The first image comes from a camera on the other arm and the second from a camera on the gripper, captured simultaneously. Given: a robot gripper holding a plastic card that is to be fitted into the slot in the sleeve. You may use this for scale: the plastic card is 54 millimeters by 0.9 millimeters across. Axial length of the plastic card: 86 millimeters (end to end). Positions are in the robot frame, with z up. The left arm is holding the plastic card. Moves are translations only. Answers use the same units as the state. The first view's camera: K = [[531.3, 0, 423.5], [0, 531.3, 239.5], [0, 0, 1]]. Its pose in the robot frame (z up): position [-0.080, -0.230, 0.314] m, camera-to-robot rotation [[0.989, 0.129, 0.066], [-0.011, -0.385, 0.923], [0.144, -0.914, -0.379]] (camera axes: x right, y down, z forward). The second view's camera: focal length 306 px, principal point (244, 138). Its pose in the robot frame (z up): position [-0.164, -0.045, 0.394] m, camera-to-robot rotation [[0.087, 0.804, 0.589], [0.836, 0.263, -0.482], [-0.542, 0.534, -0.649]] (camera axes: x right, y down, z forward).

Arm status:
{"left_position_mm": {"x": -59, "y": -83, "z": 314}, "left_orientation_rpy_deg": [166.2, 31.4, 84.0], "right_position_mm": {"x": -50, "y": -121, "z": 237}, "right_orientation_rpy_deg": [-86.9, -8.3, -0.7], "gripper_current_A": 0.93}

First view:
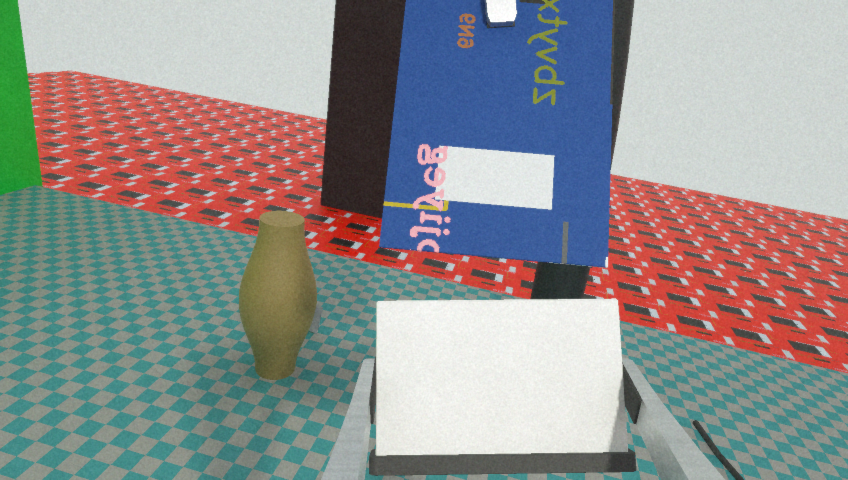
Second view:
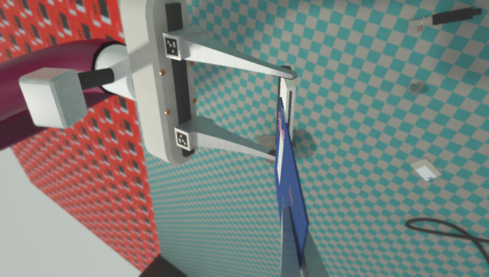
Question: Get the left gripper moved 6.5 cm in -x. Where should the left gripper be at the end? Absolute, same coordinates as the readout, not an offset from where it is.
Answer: {"x": -124, "y": -83, "z": 314}
